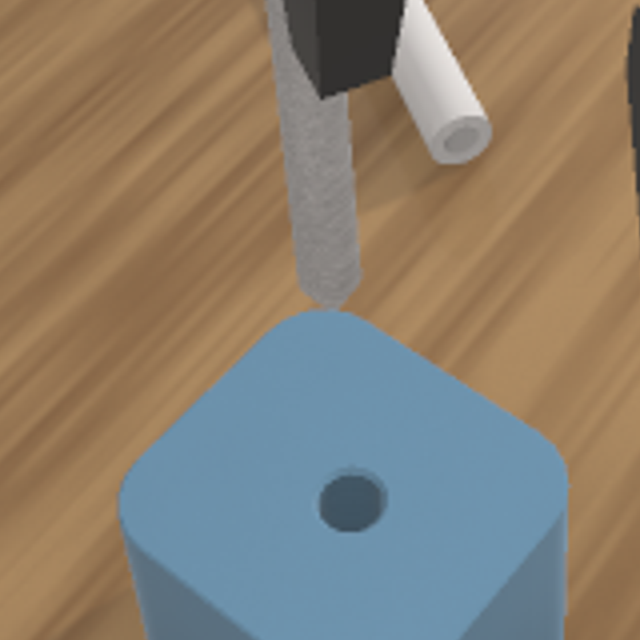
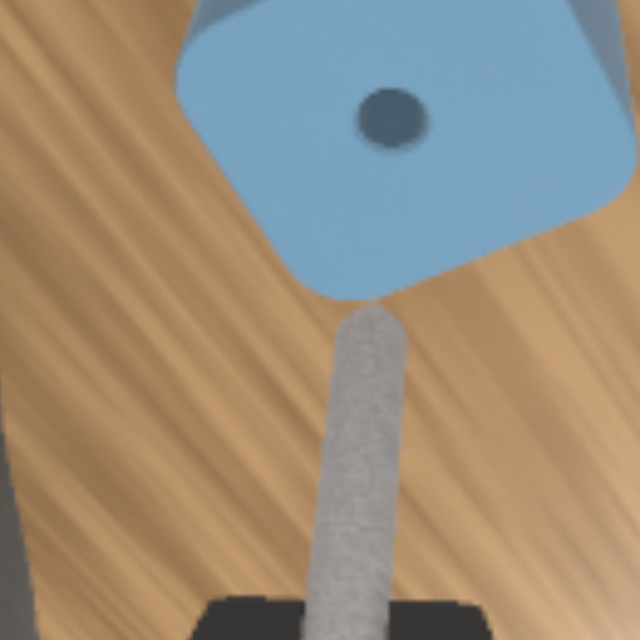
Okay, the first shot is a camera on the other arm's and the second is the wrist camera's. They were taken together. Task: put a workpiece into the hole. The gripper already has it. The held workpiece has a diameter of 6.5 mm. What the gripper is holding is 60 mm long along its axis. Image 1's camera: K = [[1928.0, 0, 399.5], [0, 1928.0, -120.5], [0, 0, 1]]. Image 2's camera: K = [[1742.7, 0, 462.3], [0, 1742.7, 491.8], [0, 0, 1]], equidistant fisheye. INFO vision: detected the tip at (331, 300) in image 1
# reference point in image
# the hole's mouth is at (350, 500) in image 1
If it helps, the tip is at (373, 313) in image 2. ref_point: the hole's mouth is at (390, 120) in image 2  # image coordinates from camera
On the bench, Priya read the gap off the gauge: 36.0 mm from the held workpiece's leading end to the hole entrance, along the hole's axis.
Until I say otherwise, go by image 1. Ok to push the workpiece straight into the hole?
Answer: Yes. It's lined up and straight, so slide it straight in.
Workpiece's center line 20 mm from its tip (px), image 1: (319, 168)
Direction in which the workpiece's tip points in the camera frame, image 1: [0.04, 0.77, 0.64]
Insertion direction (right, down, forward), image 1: [0.04, 0.77, 0.64]
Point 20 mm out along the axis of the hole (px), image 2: (381, 219)
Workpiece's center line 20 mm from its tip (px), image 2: (361, 453)
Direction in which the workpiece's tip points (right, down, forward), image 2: [0.01, -0.66, 0.75]
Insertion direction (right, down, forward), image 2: [0.01, -0.66, 0.75]
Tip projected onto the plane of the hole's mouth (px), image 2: (390, 121)
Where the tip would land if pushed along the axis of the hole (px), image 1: (351, 499)
